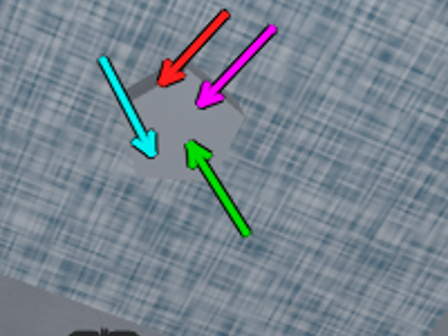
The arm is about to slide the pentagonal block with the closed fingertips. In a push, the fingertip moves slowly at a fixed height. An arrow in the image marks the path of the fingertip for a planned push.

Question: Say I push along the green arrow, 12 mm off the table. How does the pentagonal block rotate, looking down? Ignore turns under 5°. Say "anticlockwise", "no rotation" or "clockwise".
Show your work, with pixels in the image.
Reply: The push goes from (246, 233) to (190, 145).
In the image, it goes mostly up.
The center of mass is at (178, 123).
The push's line passes through the center of mass.
Pushing up, through the center of mass, slides it with almost no turn.
Answer: no rotation
